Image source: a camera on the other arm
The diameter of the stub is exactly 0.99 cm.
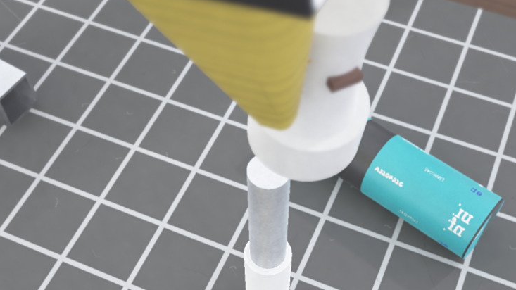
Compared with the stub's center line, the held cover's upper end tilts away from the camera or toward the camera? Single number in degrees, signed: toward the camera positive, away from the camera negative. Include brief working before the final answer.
If it were straight, the held cover would be seen about 38° from end-on
It's seen about 34° from end-on
Its upper end leans 38 - 34 = 4° toward the camera, so its lower end points away from the camera
=> 4
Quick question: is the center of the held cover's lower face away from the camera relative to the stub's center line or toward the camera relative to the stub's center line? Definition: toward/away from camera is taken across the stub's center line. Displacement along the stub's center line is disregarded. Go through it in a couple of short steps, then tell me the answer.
Lower end at [303, 133], stub at [268, 170]
Gap along the axis ≈ 27.9 mm
Pushed straight on, it lands at [297, 211]
Its miss has a component of 39.7 px toward the camera
Scale that way ≈ 3.78 px/mm
Offset = 39.7 / 3.78 = 10.5 mm
=> Toward
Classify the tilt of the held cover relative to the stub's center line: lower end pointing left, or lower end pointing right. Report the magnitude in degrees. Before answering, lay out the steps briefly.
Lower end at [303, 133]
30 mm back along its center line: [326, 21]
If it were straight, that would be at [312, 10]
The difference has a component of 13.6 px right
At about 6.77 px/mm, that's 13.6 / 6.77 = 2.0 mm
Its upper end leans asin(2.0 / 30) = 4° that way, so its lower end points left
=> 4 deg left
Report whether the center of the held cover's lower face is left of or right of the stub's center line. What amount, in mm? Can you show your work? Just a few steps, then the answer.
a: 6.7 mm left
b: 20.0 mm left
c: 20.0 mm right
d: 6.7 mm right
Lower end at [303, 133], stub at [268, 170]
Gap along the axis ≈ 27.9 mm
Pushed straight on, it lands at [297, 211]
Its miss has a component of 30.2 px right
Scale that way ≈ 4.5 px/mm
Offset = 30.2 / 4.5 = 6.7 mm
=> d
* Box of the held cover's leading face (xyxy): [247, 88, 358, 182]
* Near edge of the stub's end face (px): [267, 188]
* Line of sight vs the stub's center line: 34 deg
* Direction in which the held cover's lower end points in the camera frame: [-0.06, 0.48, 0.87]
